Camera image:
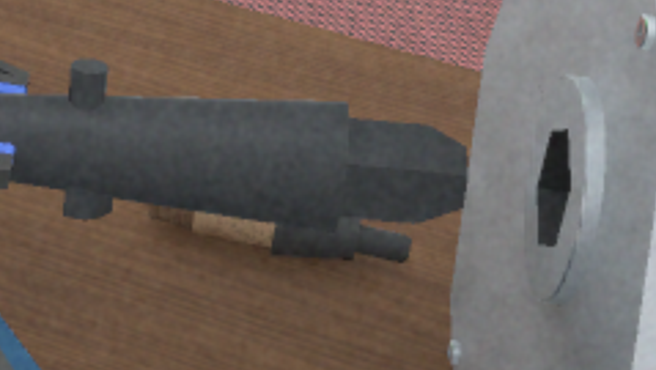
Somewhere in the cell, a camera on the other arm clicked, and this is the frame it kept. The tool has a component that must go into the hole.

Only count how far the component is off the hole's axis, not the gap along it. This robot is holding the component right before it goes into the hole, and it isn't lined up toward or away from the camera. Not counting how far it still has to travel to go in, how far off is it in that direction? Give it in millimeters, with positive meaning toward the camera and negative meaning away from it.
-36.9 mm

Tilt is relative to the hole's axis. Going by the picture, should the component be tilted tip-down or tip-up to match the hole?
tip-down
